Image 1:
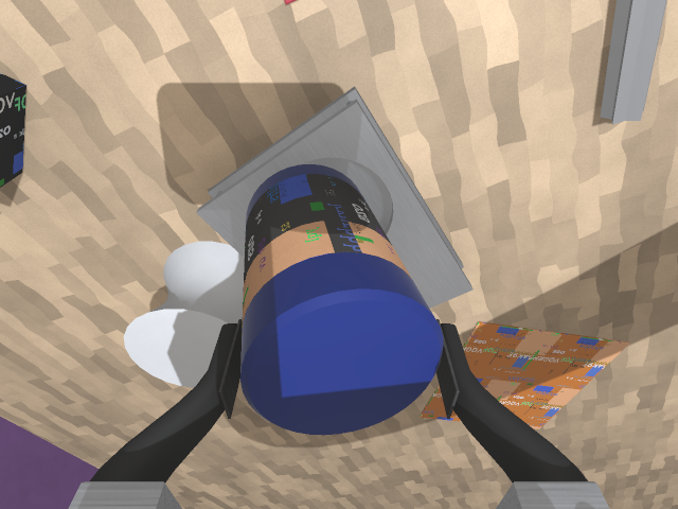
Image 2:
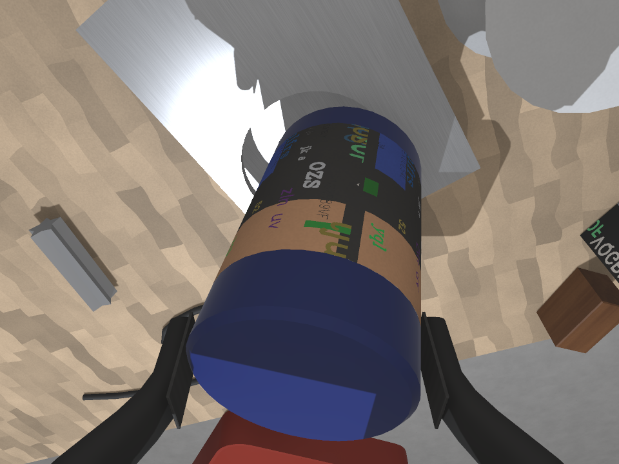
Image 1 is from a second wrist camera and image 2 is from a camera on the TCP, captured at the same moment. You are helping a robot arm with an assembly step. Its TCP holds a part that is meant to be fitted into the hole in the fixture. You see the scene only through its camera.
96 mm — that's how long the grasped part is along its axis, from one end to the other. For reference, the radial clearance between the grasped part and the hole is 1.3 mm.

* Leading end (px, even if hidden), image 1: (307, 220)
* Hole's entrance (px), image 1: (332, 215)
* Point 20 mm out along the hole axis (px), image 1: (331, 238)
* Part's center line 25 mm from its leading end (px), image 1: (314, 246)
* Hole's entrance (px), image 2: (315, 165)
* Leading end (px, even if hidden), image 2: (346, 172)
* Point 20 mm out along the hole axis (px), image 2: (316, 190)
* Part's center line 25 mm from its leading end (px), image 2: (337, 211)
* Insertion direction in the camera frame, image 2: [0.00, -0.61, 0.80]
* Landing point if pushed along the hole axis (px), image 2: (345, 165)
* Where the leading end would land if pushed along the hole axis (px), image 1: (308, 214)
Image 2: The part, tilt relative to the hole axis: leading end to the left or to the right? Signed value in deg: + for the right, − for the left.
11
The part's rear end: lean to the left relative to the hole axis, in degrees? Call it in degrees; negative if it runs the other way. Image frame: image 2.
11
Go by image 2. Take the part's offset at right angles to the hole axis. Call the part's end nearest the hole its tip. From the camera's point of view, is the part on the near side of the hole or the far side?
The far side.
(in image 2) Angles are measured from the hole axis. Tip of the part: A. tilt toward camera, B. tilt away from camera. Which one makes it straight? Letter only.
B
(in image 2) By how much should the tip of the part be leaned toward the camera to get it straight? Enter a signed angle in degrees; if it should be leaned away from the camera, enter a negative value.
-4°
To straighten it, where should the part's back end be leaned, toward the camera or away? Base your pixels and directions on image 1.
It should be leaned away from the camera.
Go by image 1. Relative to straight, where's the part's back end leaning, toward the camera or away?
It's leaning toward the camera.
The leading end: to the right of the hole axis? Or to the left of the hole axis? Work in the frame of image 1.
Left
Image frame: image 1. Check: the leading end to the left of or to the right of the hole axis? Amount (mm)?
Left, 12.2 mm
